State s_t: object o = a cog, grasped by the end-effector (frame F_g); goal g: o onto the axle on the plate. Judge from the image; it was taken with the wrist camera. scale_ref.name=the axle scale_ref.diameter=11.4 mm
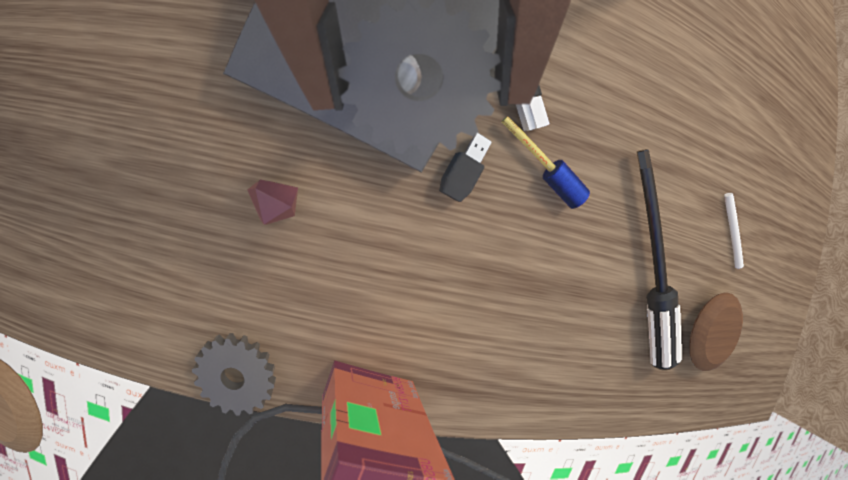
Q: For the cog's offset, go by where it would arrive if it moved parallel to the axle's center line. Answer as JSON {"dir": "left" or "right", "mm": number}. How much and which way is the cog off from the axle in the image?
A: {"dir": "right", "mm": 5.4}
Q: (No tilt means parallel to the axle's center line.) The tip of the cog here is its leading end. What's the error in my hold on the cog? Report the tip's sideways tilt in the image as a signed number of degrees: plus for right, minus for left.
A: 4°
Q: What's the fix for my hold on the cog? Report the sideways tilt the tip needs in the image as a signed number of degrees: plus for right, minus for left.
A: -4°
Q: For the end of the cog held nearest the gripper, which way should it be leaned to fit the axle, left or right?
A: right
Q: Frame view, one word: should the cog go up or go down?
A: down
